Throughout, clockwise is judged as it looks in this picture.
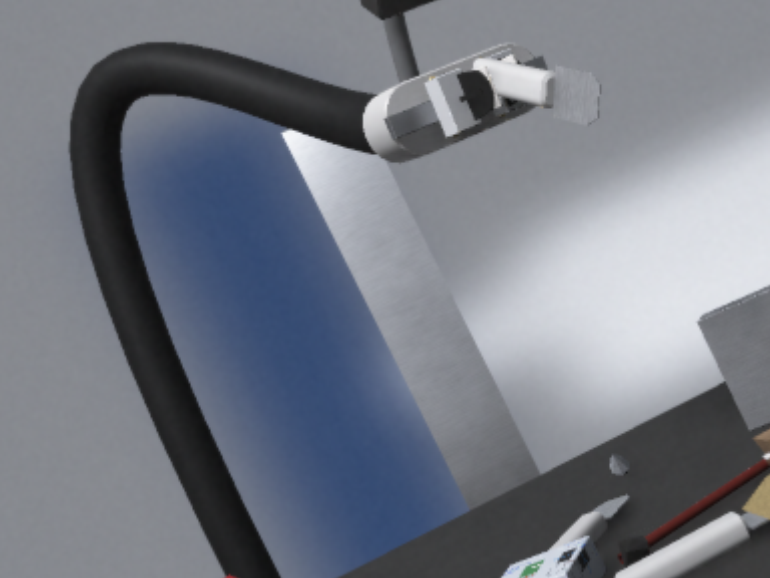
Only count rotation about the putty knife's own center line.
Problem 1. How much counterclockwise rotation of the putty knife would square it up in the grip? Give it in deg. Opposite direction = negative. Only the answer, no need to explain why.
+18
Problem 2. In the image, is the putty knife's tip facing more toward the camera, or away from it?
toward
